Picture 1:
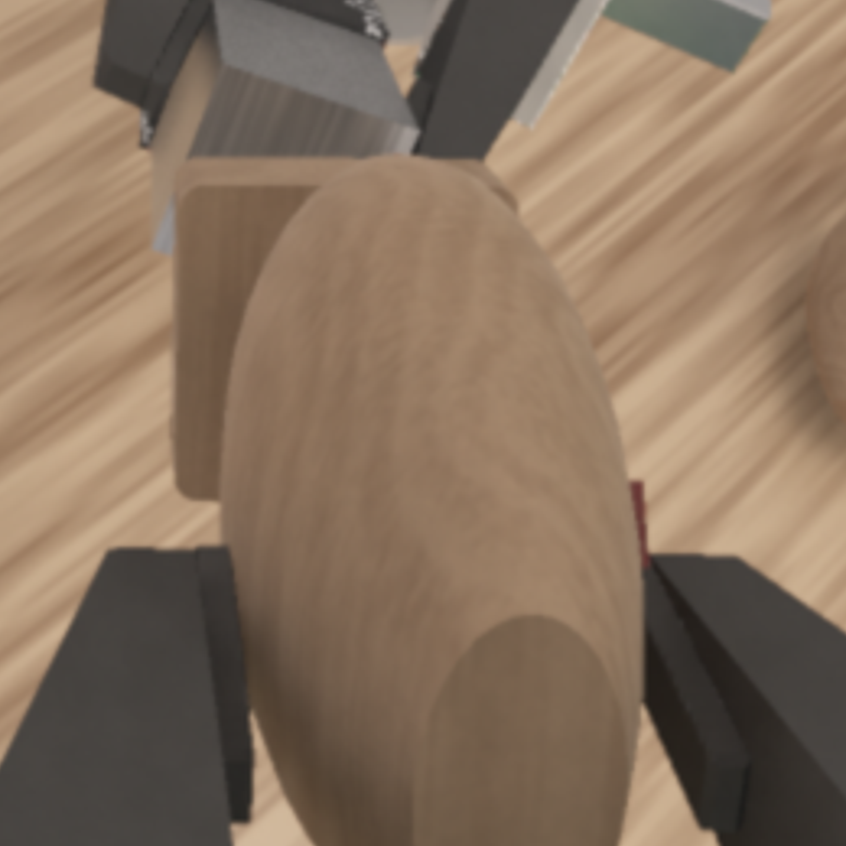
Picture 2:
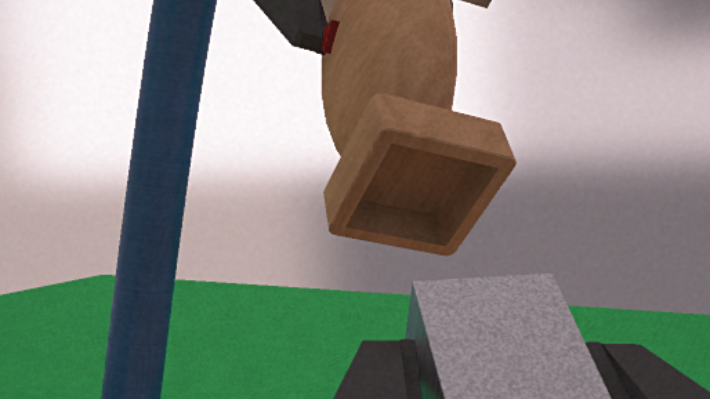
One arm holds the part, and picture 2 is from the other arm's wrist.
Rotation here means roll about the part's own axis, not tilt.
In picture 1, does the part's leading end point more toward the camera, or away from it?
Away
